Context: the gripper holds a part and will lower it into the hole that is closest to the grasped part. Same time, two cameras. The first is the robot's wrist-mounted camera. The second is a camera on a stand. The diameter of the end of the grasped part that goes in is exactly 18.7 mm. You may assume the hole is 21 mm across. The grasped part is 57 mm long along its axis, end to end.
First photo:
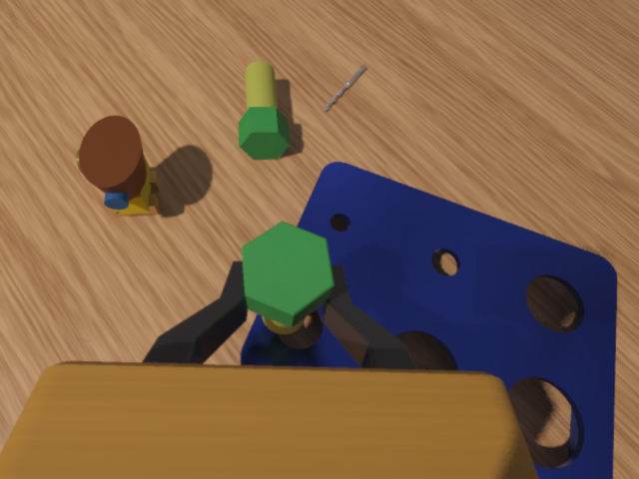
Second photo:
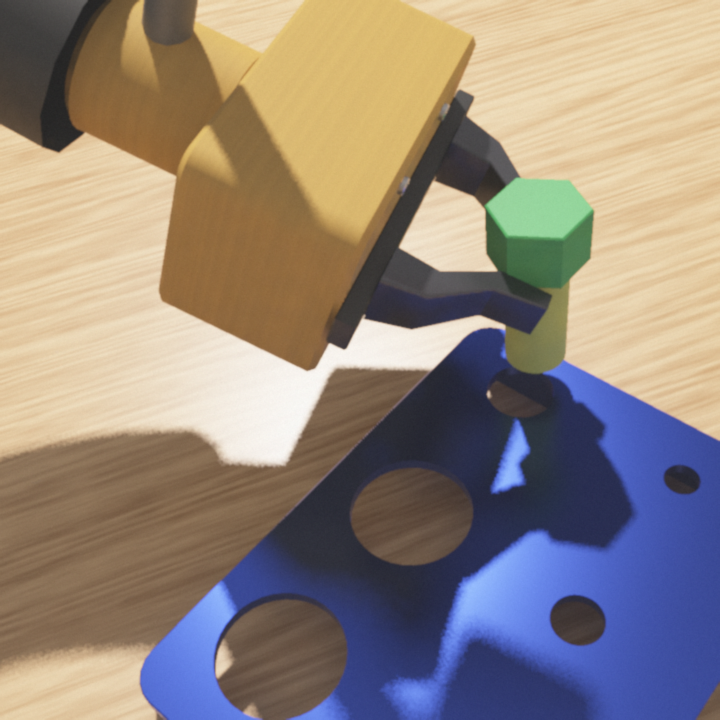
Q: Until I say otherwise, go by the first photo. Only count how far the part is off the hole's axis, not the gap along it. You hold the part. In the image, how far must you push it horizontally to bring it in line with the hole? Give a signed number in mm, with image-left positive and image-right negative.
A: -7.2 mm

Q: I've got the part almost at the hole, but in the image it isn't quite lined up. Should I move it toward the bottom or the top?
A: bottom

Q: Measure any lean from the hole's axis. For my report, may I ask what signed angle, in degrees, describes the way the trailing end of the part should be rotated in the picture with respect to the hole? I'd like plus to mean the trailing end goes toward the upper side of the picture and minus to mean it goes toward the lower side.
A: +2°
